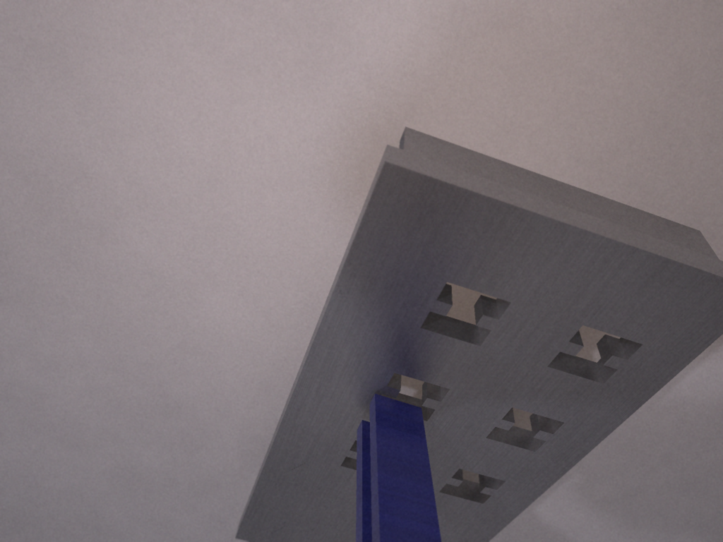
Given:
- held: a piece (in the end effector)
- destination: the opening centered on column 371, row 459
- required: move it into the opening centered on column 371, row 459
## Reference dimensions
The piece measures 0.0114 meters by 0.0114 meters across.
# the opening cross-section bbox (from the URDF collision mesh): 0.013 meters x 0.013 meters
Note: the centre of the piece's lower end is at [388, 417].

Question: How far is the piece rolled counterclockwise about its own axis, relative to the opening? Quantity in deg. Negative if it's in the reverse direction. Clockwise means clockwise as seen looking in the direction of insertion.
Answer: -2
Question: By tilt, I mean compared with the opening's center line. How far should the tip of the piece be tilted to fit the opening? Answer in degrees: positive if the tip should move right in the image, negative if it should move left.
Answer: +5°
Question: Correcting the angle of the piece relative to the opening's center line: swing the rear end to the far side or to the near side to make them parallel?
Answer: far side
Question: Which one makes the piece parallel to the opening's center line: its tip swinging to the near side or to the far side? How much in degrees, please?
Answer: near side, 13 degrees
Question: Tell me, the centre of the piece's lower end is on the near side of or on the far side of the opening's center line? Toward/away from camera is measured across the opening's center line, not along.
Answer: near side
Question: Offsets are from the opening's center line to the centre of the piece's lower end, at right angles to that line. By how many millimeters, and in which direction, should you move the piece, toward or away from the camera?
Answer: 20.7 mm away from the camera
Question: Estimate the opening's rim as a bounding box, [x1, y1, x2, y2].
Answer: [342, 441, 402, 477]
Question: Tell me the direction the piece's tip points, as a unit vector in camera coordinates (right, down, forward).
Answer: [0.00, -0.44, 0.90]
